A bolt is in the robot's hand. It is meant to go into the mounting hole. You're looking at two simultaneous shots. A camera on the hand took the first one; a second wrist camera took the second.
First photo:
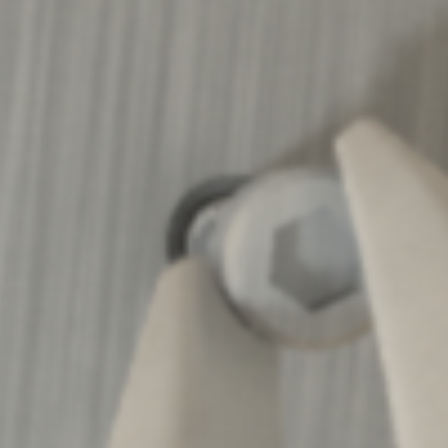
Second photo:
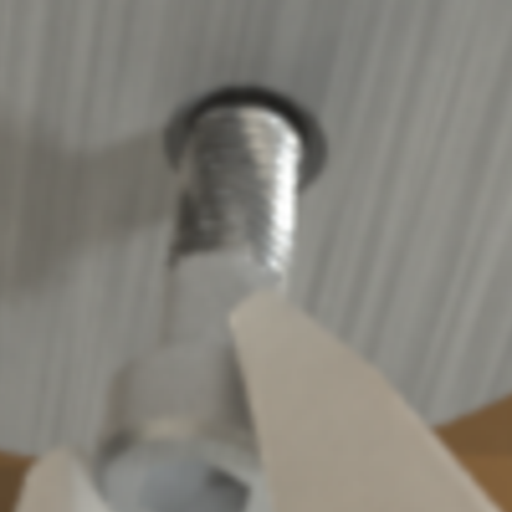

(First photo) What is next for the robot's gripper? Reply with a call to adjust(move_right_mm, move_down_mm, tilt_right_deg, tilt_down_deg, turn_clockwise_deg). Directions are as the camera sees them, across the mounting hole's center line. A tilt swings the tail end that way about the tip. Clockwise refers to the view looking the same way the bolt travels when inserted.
adjust(-0.1, -0.1, 0, 0, 0)
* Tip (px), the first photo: (234, 244)
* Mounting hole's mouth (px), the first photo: (233, 242)
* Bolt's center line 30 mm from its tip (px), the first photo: (316, 259)
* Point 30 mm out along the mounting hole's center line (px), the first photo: (314, 256)
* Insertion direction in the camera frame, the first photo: [-0.15, 0.02, 0.99]
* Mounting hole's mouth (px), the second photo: (245, 146)
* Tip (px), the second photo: (244, 146)
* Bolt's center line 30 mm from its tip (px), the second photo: (195, 491)
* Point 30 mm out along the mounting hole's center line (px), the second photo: (196, 490)
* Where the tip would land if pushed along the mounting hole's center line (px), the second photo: (244, 145)
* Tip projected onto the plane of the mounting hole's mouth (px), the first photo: (234, 243)
